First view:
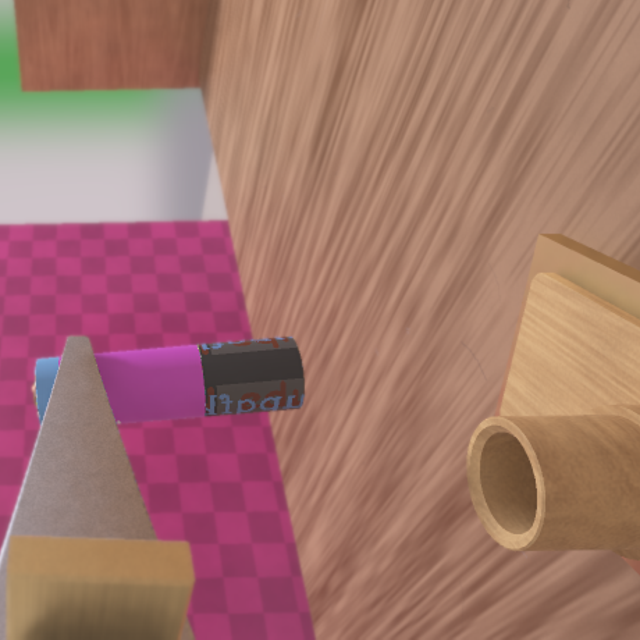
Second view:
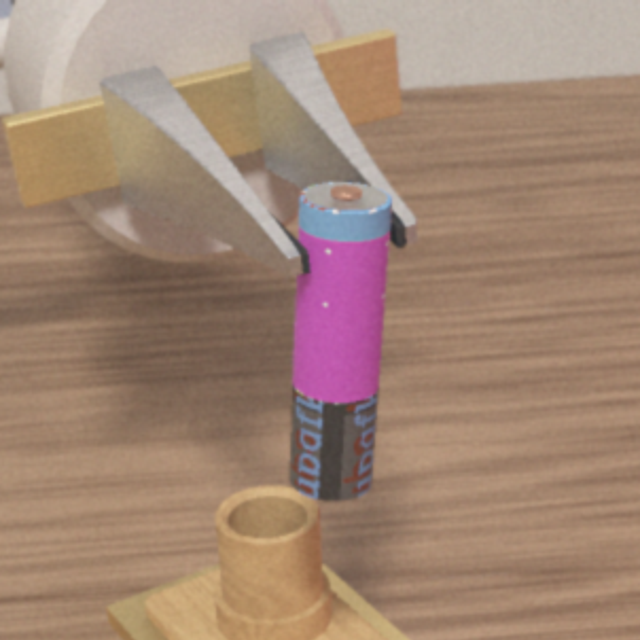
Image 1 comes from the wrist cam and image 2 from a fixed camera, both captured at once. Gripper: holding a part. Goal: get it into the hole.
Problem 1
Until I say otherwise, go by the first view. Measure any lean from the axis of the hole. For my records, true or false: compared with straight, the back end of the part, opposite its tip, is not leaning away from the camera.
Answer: False

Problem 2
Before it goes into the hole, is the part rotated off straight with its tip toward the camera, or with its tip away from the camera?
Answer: It's rotated with its tip toward the camera.

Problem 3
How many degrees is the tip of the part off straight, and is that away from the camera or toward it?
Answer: 3.4°, toward the camera

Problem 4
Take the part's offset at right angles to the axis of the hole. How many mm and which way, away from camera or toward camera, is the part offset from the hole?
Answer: 30 mm away from the camera.

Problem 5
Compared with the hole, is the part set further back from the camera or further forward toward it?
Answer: Further back

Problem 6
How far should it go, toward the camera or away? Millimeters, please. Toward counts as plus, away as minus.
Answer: +30 mm

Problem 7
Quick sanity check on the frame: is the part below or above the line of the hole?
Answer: Above

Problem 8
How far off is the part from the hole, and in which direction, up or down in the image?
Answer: 25 mm up

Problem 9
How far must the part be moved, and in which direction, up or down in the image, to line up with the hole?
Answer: 25 mm down

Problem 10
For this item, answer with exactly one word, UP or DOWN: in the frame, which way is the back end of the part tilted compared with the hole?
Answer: DOWN
